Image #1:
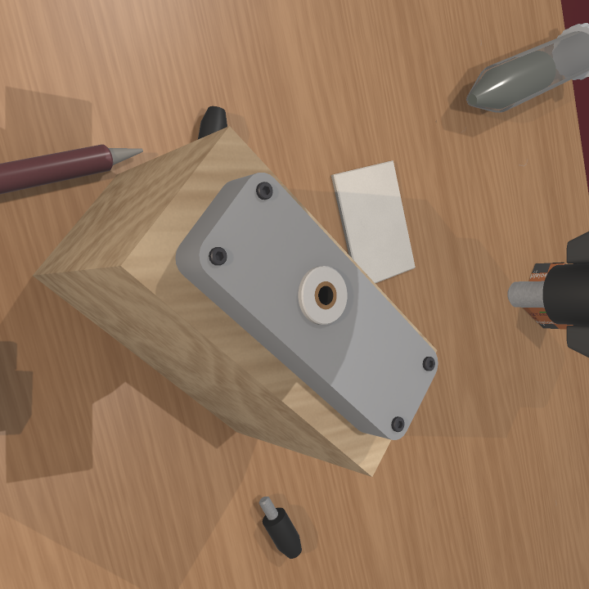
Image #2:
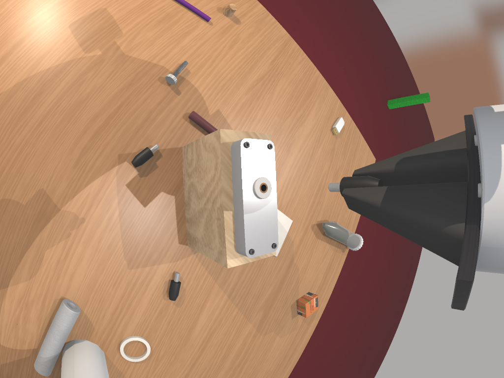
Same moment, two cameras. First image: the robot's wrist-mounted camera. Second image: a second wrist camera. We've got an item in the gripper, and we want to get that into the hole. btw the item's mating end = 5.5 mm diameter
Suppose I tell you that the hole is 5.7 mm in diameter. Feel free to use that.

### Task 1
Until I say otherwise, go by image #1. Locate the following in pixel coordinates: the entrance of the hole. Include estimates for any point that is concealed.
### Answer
(325, 295)
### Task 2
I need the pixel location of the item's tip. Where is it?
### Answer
(512, 294)
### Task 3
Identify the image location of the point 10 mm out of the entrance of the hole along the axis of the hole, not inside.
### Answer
(347, 295)
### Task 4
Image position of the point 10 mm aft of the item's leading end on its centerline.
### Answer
(555, 294)
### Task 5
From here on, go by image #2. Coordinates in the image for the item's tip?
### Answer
(329, 187)
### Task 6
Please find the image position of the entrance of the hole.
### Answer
(263, 188)
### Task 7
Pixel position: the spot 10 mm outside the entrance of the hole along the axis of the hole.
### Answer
(271, 187)
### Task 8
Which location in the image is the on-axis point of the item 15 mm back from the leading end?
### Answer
(350, 187)
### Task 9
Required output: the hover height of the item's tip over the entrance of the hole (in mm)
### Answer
64.4
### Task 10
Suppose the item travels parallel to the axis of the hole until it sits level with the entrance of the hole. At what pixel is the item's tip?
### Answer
(263, 188)
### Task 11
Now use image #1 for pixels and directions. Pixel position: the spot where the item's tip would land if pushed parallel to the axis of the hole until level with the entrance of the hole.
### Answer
(325, 295)
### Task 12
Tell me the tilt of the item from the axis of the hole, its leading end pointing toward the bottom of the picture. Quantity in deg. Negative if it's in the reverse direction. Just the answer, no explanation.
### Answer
0
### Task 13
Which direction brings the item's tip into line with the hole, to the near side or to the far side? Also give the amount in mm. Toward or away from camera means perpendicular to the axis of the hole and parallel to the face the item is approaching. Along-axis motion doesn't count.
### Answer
0.0 mm
